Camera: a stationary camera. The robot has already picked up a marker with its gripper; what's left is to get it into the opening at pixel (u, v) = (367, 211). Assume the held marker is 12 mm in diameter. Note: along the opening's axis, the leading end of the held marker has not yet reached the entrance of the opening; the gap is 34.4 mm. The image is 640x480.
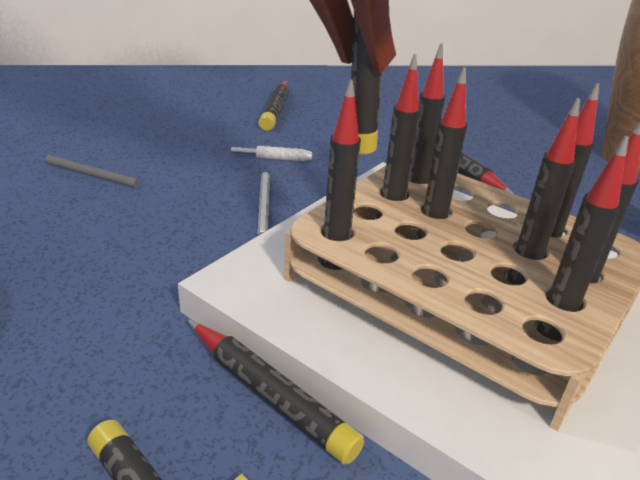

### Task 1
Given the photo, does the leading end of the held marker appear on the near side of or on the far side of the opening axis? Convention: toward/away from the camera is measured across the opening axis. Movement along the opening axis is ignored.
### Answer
Near side
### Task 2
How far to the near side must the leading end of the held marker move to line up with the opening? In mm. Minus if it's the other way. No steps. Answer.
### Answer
-7.8
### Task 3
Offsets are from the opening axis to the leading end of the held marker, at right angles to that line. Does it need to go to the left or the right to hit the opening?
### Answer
right
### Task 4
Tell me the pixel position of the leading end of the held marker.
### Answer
(362, 149)
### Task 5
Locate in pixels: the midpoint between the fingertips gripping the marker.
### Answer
(368, 59)
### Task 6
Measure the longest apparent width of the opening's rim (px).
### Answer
31 px
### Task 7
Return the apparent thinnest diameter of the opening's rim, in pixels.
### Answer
16 px
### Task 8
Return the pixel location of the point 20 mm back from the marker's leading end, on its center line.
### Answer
(364, 103)
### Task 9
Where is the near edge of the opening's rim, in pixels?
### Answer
(366, 219)
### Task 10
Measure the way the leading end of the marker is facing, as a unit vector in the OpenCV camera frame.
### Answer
[-0.01, 0.83, 0.56]
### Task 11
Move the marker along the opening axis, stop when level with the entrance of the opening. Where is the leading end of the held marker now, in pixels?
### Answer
(354, 218)
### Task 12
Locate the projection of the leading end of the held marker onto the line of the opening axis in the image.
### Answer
(375, 142)
